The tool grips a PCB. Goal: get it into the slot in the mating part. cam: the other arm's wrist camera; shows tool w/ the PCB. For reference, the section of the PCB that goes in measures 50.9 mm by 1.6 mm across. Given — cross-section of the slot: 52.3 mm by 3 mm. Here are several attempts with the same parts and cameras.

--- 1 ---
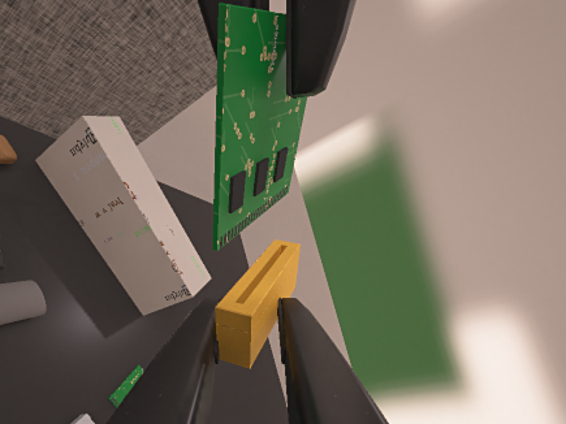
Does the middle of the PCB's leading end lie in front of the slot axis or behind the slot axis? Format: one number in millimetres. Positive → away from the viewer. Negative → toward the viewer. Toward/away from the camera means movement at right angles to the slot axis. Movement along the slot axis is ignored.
-6.2
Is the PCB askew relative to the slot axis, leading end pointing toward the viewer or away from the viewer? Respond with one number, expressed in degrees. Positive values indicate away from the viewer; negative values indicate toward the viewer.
9
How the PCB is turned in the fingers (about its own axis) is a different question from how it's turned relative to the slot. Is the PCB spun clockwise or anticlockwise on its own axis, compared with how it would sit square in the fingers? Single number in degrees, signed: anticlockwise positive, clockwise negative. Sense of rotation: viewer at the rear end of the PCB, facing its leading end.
-10

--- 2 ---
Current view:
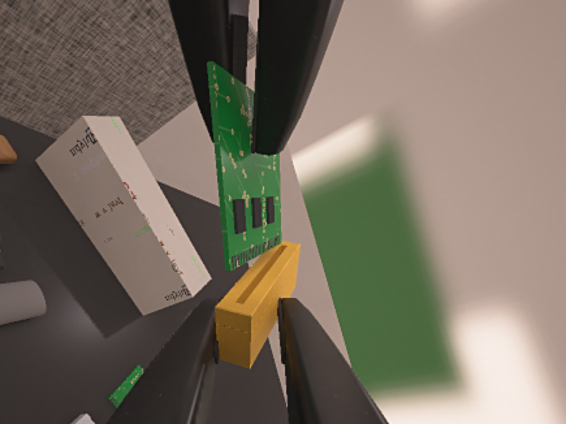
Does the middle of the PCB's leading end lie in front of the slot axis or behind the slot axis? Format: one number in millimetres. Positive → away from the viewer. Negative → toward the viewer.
-7.2
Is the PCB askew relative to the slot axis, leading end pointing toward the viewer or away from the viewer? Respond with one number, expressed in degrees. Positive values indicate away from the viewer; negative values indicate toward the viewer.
-15
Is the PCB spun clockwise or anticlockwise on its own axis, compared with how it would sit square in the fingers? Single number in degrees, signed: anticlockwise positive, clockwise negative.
-2

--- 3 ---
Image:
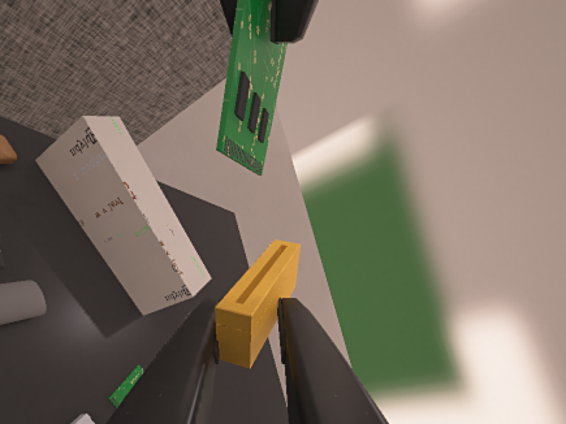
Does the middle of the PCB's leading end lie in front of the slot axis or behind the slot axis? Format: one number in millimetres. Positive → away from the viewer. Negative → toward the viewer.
2.9
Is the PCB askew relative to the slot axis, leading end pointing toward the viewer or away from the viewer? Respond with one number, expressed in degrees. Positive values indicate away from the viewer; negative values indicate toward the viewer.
-16
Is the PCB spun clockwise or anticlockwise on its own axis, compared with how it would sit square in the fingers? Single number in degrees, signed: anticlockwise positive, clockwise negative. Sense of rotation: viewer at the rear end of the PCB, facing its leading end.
1

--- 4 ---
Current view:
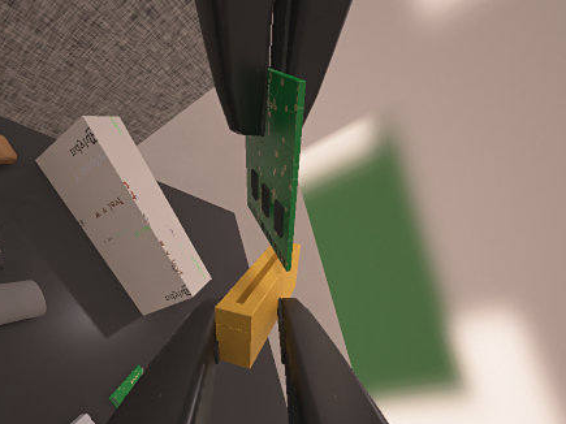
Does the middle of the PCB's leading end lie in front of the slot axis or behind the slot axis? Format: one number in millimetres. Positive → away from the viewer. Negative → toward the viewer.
3.4
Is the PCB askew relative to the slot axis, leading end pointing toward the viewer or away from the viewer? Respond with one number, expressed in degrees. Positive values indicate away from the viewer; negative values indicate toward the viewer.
8
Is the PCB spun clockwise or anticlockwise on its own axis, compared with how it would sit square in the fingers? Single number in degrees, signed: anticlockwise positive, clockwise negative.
-10
